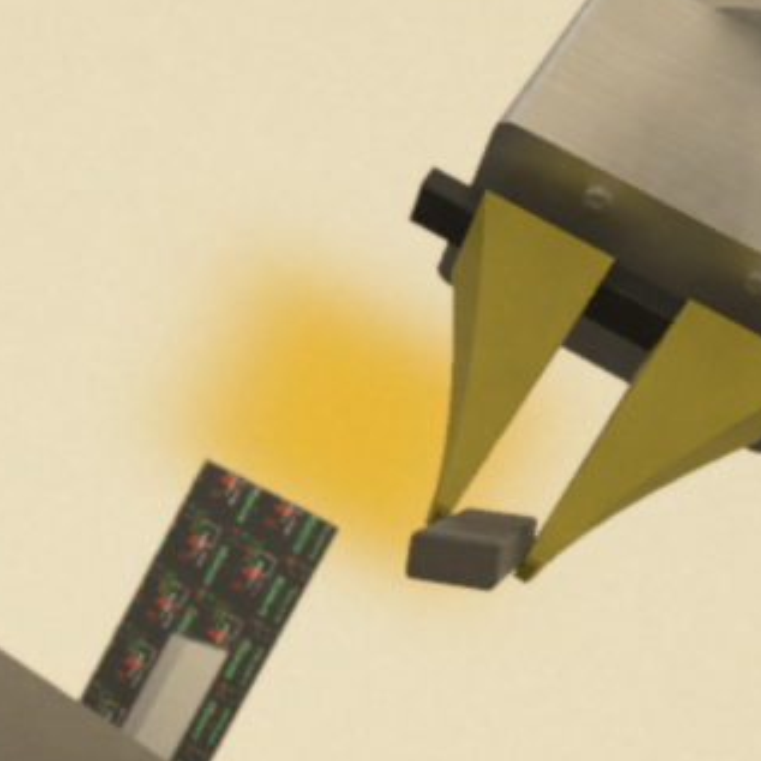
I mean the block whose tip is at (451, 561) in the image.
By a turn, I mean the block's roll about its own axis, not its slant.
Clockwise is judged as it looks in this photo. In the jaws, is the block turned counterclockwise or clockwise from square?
Counterclockwise
